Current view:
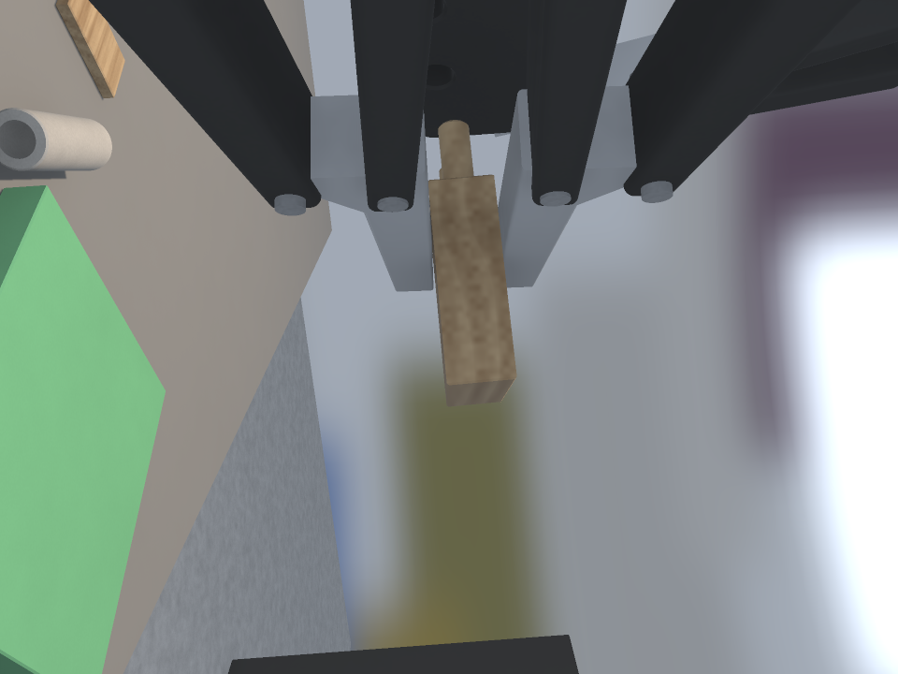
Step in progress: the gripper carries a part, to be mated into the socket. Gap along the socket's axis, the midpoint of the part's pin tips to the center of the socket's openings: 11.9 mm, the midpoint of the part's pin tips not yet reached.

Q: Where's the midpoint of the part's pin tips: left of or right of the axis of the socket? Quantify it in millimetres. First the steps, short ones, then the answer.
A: Tip at [452, 148], socket at [430, 45]
Gap along the axis ≈ 11.9 mm
Pushed straight in, it lands at [451, 103]
Its miss has a component of 18.6 px right
Scale that way ≈ 4.55 px/mm
Offset = 18.6 / 4.55 = 4.1 mm
=> 4.1 mm right
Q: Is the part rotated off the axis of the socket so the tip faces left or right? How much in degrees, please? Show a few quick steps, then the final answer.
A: Tip at [452, 148]
50 mm back along its center line: [474, 364]
If it were straight, that would be at [460, 360]
The difference has a component of 14.6 px right
At about 4.73 px/mm, that's 14.6 / 4.73 = 3.1 mm
Its back end leans asin(3.1 / 50) = 4° that way, so its tip points left
=> 4 degrees left
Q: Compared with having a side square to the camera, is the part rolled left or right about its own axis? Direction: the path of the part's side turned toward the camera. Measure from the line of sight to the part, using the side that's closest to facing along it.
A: Right
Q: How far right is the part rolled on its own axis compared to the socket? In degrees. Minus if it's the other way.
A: +5
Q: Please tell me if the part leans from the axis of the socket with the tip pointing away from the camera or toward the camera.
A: Toward
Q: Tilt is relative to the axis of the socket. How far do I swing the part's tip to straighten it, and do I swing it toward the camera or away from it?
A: 6°, away from the camera
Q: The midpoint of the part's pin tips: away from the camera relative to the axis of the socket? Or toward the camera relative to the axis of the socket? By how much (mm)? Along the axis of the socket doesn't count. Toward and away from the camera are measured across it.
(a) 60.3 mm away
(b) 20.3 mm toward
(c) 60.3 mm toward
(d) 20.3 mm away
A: d
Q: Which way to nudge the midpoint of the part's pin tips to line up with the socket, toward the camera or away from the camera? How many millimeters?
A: 20.3 mm toward
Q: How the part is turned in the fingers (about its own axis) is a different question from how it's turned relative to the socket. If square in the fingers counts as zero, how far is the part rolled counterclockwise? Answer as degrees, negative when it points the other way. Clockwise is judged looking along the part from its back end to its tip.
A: 0
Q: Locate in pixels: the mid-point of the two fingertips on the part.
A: [463, 261]
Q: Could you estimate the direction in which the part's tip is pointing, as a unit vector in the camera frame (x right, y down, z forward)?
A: [-0.09, -0.98, 0.20]
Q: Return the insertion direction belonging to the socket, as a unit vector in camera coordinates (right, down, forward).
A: [-0.03, -0.96, 0.29]
